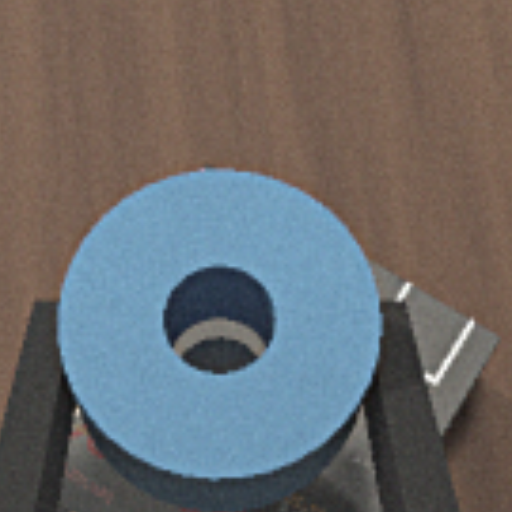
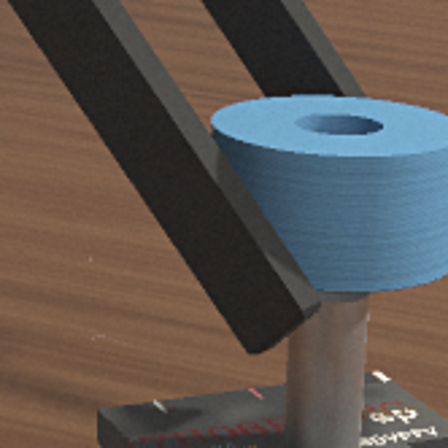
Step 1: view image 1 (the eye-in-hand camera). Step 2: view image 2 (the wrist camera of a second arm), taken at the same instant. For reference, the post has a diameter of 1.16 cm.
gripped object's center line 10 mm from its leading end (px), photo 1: (219, 342)
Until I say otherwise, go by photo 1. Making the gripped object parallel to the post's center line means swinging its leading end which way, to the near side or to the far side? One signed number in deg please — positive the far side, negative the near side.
0
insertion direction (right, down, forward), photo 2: [-0.05, 0.87, 0.49]
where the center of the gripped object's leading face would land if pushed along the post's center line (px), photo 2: (330, 290)
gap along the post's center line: 5 mm
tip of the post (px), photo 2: (329, 290)
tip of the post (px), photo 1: (219, 381)
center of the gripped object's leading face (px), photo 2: (332, 254)
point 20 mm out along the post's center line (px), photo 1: (219, 331)
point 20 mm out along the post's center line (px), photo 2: (336, 151)
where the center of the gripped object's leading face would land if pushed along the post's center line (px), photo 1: (219, 380)
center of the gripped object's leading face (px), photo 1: (219, 368)
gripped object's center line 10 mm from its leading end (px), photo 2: (335, 185)
